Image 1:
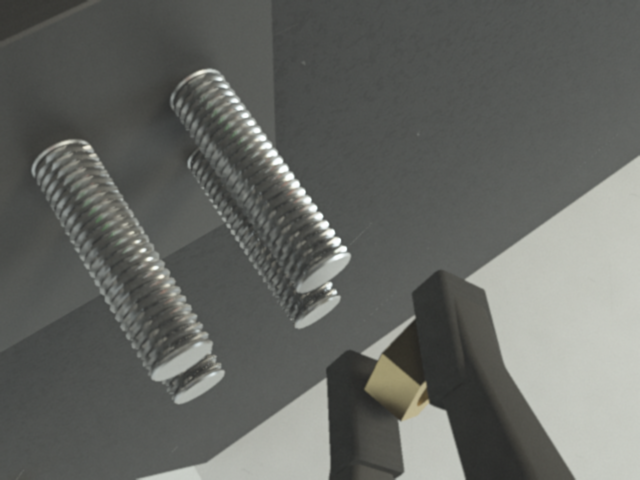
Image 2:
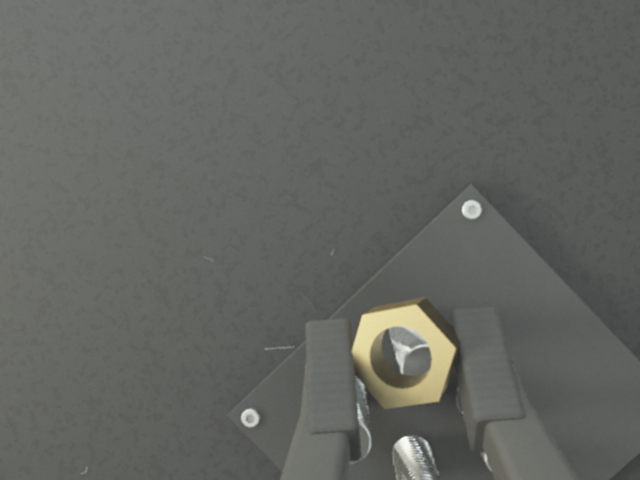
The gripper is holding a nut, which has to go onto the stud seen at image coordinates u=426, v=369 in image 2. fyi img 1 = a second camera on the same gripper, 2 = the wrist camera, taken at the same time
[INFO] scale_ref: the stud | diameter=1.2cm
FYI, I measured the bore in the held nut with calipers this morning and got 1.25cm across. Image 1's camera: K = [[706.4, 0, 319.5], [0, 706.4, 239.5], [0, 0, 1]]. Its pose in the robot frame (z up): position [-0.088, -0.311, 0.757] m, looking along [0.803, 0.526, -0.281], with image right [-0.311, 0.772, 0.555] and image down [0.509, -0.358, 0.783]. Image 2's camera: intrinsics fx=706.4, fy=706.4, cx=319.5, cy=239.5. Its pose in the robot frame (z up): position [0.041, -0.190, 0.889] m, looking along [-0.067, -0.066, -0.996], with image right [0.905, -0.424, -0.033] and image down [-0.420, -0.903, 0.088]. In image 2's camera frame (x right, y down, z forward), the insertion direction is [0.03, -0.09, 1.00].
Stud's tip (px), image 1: [318, 313]
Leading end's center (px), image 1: [399, 351]
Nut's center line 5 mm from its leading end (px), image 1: [417, 366]
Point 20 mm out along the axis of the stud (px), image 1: [373, 393]
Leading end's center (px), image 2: [410, 346]
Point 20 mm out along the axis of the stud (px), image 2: [437, 395]
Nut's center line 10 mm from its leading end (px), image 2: [400, 357]
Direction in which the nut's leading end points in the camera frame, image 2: [0.32, -0.08, 0.94]
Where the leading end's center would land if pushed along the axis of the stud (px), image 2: [404, 330]
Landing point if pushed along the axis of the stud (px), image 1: [357, 291]

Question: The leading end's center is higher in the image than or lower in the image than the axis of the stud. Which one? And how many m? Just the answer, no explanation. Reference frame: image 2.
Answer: Higher, 0.0092 m

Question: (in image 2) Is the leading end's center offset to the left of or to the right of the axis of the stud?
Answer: Left

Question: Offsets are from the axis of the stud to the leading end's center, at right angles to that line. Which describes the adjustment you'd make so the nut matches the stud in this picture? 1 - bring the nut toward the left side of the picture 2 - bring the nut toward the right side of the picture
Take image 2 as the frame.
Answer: 2

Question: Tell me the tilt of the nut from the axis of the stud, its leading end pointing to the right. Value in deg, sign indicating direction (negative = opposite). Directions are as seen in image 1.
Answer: -14
